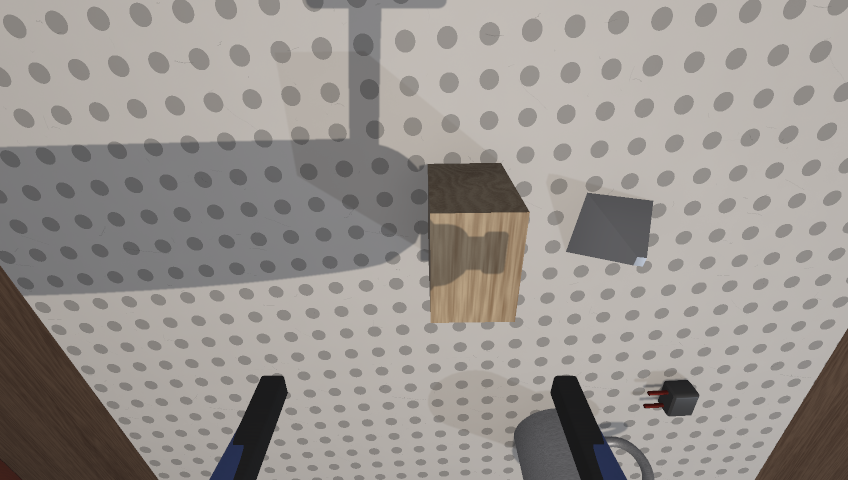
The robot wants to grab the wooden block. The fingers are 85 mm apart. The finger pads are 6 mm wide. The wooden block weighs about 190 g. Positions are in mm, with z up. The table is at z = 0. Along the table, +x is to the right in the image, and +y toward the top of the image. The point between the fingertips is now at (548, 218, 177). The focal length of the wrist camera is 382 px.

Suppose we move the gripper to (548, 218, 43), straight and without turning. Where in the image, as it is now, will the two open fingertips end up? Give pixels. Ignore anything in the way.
(352, 208) and (487, 209)

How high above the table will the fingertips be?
43 mm

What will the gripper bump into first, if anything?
The wooden block
